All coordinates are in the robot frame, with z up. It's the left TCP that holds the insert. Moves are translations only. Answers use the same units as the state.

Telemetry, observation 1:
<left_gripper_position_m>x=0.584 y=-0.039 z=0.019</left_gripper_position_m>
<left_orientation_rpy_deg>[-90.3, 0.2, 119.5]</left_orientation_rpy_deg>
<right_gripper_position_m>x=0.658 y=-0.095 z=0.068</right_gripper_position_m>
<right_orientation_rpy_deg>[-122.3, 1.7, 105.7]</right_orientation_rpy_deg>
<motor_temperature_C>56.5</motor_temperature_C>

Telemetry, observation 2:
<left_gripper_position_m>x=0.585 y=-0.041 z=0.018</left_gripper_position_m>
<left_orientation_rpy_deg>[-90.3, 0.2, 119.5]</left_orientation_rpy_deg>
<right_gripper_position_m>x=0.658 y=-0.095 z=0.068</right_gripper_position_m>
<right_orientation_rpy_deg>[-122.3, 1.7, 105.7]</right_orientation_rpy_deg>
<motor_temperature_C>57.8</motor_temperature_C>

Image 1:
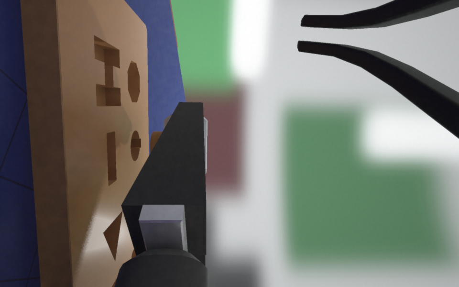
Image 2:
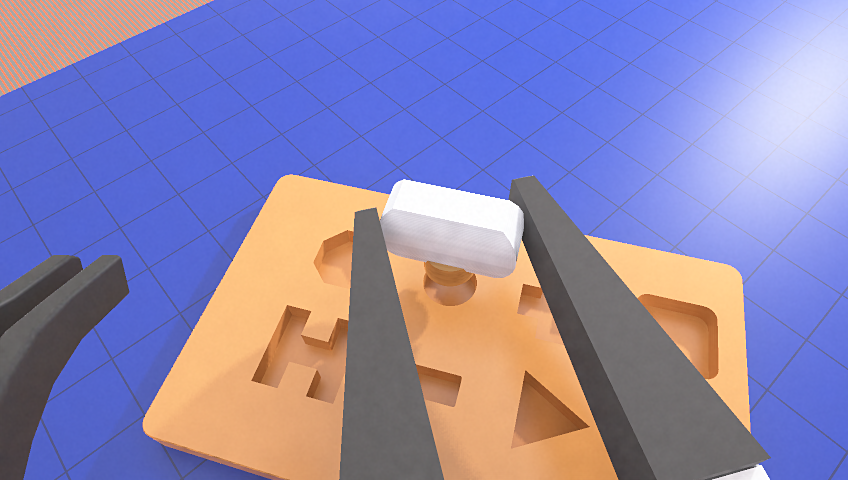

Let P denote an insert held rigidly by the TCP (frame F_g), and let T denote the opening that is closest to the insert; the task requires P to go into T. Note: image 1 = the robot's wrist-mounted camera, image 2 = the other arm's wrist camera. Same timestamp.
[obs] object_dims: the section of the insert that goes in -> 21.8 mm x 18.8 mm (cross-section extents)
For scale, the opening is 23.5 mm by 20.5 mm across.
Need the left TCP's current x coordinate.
0.585

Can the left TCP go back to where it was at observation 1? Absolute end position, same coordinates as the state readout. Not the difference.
x=0.584 y=-0.039 z=0.019

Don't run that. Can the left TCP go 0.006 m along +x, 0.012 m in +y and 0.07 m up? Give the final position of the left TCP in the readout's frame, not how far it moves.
x=0.591 y=-0.029 z=0.088
